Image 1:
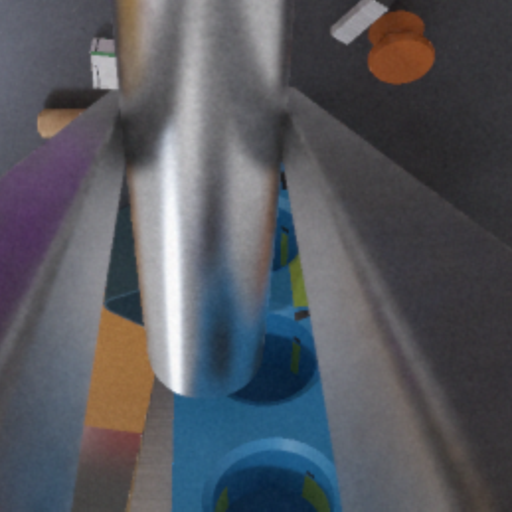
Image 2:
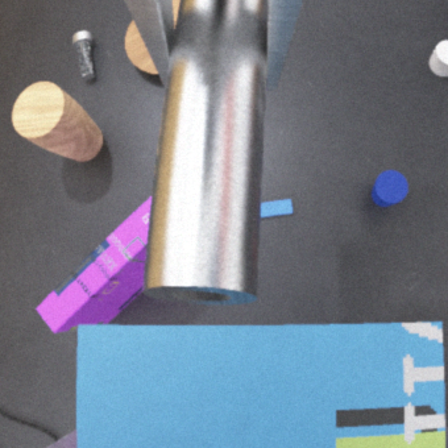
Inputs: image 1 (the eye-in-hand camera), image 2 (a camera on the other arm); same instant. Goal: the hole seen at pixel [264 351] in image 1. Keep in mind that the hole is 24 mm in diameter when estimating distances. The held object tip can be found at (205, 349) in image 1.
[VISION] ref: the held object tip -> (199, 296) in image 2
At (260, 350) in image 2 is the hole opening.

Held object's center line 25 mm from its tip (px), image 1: (204, 280)
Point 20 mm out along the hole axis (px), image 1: (265, 302)
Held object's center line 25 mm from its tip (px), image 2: (207, 182)
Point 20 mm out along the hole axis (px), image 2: (260, 258)
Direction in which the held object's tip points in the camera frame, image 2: [-0.04, 0.98, -0.20]
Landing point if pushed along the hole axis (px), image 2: (199, 349)
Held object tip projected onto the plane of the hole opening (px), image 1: (208, 373)
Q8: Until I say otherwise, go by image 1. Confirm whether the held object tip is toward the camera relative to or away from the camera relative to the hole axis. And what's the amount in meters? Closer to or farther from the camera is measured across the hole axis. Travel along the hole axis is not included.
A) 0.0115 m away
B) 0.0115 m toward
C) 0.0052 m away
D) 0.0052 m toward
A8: D
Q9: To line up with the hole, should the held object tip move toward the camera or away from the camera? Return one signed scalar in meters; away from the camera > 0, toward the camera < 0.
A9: 0.0052
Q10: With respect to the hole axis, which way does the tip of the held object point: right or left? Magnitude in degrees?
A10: 3° left
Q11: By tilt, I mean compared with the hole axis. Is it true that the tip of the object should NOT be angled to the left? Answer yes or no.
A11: yes
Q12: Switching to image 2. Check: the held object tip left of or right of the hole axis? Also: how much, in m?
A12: 0.0128 m left
